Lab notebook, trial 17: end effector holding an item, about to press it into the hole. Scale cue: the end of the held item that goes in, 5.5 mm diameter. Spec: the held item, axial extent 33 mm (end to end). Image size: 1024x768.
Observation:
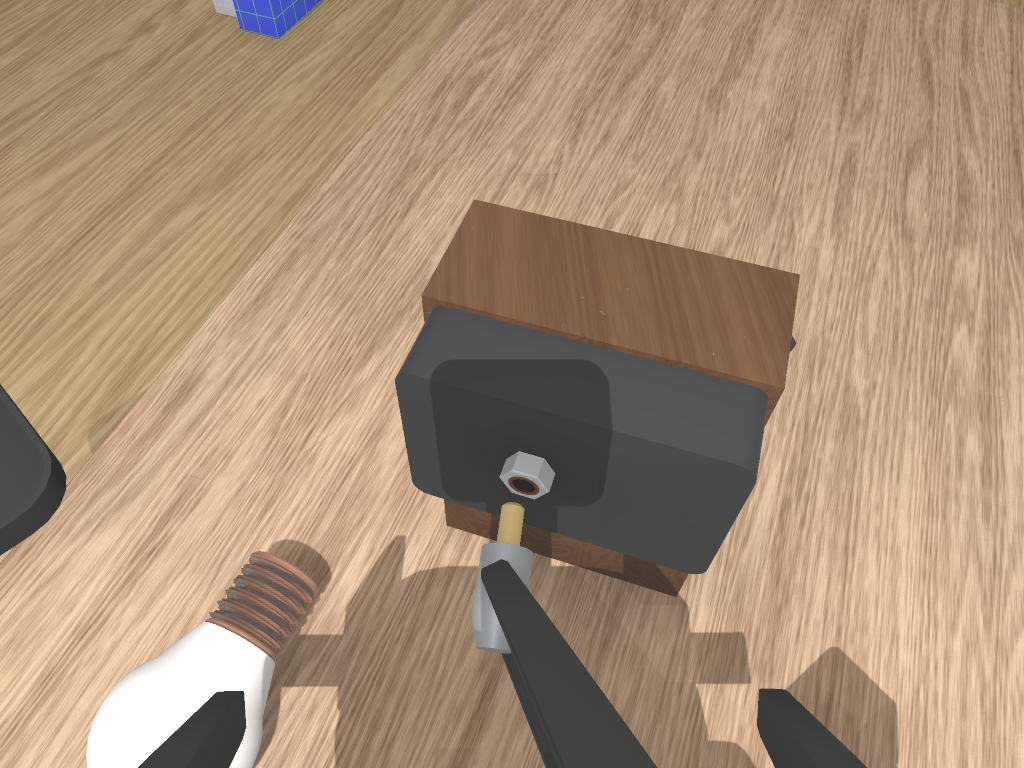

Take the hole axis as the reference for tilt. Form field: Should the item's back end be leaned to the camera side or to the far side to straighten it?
The back end should be leaned 10.0° to the camera side.

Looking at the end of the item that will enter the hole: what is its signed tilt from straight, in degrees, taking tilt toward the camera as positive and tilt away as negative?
10.0°

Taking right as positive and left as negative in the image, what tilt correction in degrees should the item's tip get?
11.8°

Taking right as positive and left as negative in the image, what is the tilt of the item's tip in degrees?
-11.8°

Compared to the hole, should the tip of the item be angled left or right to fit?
Right.

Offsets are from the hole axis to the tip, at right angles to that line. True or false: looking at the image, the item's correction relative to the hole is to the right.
True
